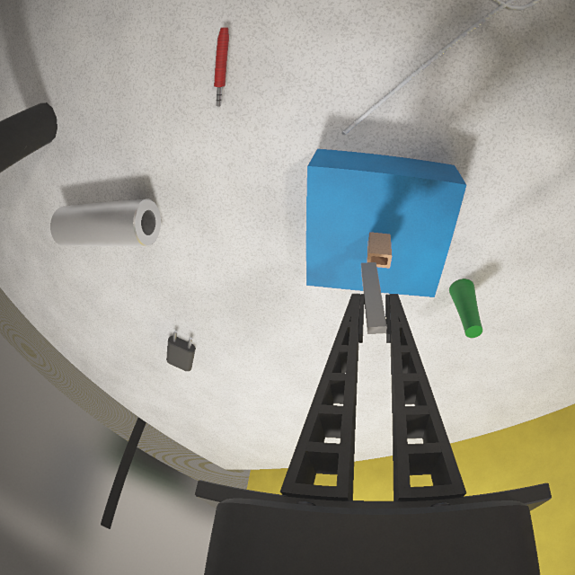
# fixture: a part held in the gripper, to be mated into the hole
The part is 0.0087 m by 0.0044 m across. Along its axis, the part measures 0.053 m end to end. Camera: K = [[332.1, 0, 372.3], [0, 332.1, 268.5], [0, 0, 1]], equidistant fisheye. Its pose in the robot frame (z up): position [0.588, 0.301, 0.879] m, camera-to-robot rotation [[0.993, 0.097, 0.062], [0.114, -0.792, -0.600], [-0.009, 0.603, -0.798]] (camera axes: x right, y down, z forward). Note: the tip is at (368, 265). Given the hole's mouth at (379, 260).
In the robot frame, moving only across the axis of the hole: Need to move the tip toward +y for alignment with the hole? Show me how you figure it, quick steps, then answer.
Move to the right ≈ 6.1 mm, along [0.99, 0.11, 0.00]
Move further from the camera ≈ -0.8 mm, along [0.11, -0.99, 0.00]
y: 6.1 × 0.11 + -0.8 × -0.99 = 1.5 mm
Final answer: Yes
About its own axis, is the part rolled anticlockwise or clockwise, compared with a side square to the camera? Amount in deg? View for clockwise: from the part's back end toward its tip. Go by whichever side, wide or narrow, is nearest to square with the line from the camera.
6° clockwise
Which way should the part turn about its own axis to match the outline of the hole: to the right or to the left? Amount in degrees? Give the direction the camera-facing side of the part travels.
7° right
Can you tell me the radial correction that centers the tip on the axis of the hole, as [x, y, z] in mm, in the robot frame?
[6.0, 1.5, 0.0]
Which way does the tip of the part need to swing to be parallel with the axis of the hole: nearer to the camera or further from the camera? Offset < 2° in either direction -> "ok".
Nearer
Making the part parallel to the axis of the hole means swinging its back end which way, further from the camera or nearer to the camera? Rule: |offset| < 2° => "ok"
Further
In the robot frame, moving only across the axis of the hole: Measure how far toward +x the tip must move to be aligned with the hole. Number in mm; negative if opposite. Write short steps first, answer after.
Move to the right ≈ 6.1 mm, along [0.99, 0.11, 0.00]
Move further from the camera ≈ -0.8 mm, along [0.11, -0.99, 0.00]
x: 6.1 × 0.99 + -0.8 × 0.11 = 6.0 mm
Final answer: 6.0
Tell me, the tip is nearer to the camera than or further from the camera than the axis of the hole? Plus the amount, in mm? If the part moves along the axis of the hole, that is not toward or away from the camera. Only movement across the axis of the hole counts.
0.8 mm further
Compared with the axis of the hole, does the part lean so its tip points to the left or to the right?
Left
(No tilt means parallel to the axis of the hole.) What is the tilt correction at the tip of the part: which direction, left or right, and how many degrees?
Right, 5°
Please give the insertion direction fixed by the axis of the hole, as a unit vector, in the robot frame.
[0.00, 0.00, -1.00]
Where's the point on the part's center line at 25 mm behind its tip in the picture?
(372, 292)
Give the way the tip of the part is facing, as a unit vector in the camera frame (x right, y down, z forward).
[-0.08, -0.55, 0.83]
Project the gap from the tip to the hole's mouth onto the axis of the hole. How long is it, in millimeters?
3.9 mm
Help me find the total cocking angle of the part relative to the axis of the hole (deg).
6
